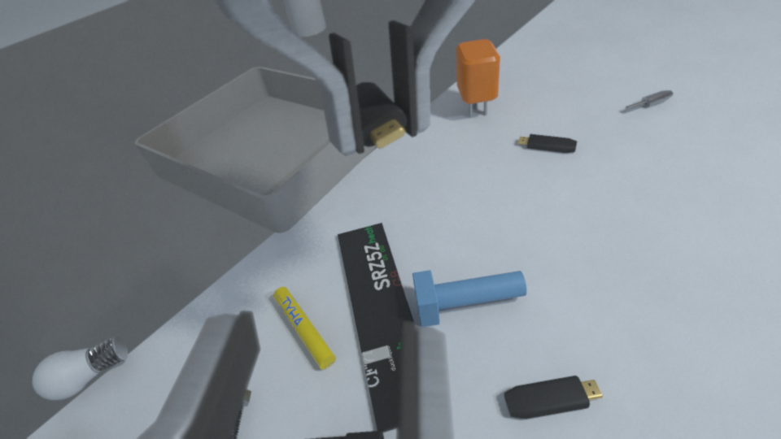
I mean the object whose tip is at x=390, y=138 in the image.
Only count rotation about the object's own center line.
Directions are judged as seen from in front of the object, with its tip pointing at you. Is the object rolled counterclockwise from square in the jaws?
yes
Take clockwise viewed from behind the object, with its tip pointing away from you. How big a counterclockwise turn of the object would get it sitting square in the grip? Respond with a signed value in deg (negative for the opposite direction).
18
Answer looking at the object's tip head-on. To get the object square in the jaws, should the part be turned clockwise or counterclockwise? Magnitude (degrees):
clockwise, 18°
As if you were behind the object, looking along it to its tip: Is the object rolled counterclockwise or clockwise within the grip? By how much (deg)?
clockwise, 18°
